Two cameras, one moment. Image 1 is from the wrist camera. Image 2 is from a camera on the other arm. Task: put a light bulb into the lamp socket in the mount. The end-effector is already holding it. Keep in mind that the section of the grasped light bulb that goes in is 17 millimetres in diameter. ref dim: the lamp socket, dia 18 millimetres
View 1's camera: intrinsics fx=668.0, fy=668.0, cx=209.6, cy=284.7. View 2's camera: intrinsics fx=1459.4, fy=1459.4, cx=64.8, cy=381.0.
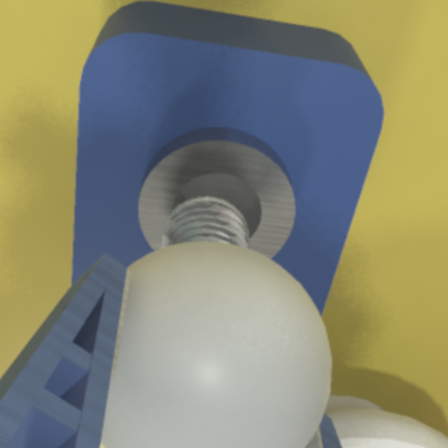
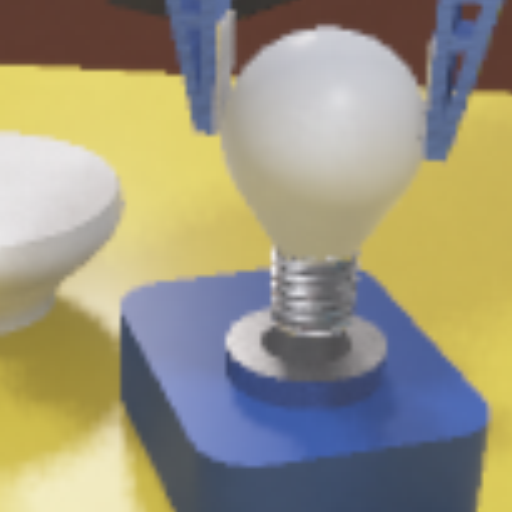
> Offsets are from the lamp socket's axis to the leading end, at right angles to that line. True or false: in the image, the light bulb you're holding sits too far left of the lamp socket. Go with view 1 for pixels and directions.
True
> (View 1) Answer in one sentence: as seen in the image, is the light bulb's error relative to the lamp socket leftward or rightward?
Its error is leftward.
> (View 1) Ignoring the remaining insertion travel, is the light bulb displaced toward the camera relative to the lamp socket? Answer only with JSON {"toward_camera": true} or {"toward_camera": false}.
{"toward_camera": false}
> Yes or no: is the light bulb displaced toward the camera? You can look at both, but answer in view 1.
No
